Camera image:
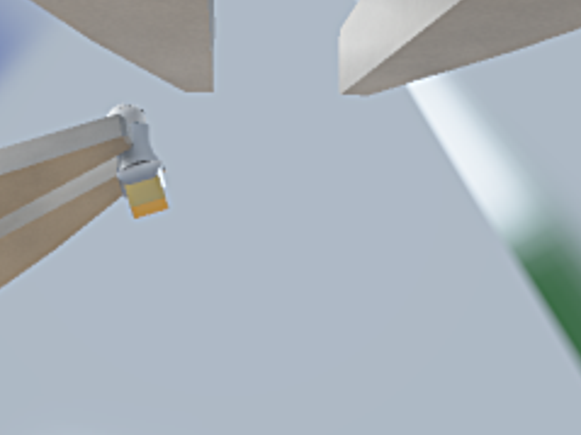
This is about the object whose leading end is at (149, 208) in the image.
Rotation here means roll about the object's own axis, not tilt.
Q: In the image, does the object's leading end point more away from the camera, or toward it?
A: Toward

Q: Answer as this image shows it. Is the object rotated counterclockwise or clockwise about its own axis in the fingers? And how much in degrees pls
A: 16° clockwise

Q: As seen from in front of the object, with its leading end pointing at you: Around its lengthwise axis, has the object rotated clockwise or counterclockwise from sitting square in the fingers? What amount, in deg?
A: 16° clockwise

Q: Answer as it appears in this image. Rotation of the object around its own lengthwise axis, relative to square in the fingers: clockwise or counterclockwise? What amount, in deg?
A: 16° clockwise
